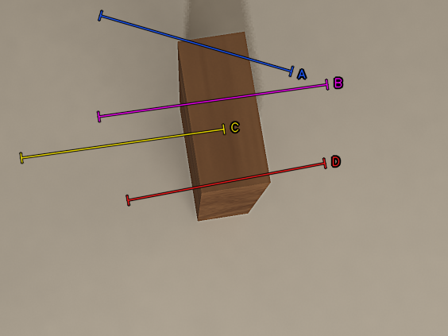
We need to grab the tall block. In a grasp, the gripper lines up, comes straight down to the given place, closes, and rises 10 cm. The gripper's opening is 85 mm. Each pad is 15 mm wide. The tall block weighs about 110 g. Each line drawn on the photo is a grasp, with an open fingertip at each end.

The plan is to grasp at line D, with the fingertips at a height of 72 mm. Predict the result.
It's held firmly, and lifts cleanly.
